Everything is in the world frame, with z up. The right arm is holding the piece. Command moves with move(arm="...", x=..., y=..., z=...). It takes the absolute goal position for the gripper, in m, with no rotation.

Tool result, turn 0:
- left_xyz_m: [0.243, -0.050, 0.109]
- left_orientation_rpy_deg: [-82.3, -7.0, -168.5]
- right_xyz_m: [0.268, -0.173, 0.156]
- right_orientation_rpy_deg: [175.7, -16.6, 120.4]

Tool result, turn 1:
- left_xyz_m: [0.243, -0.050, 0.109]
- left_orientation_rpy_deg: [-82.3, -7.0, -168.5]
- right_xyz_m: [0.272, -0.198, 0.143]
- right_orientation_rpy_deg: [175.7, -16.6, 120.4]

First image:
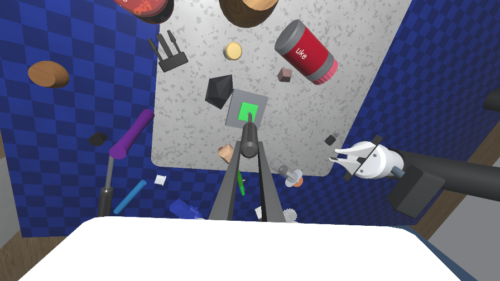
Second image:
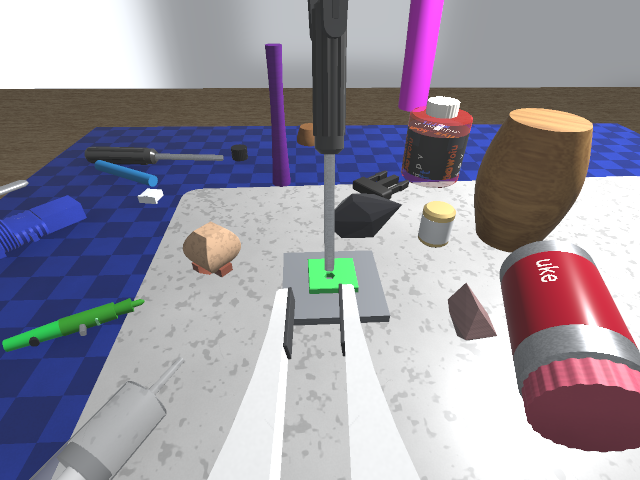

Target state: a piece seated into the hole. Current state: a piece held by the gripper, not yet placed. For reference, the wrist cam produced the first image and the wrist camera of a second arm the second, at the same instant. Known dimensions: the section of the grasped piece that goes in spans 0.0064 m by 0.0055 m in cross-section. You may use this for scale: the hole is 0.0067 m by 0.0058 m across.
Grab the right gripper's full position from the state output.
[0.272, -0.198, 0.143]
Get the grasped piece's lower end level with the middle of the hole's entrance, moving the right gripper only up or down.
move(arm="right", x=0.272, y=-0.198, z=0.138)
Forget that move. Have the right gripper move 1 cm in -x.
move(arm="right", x=0.262, y=-0.198, z=0.143)
